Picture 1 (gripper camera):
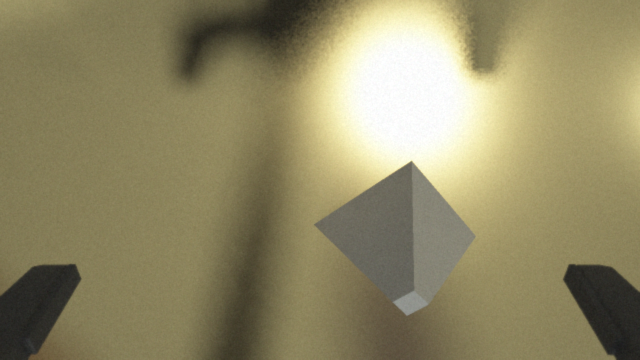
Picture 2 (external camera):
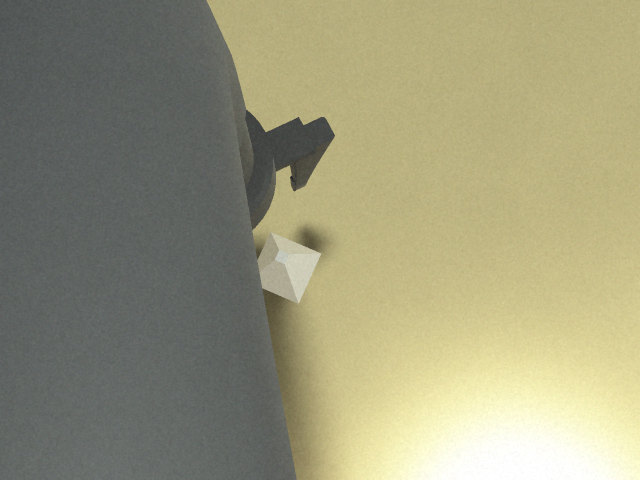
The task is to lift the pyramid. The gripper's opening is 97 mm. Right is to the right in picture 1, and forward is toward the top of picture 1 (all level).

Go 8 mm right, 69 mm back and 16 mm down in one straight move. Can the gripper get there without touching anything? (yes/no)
yes
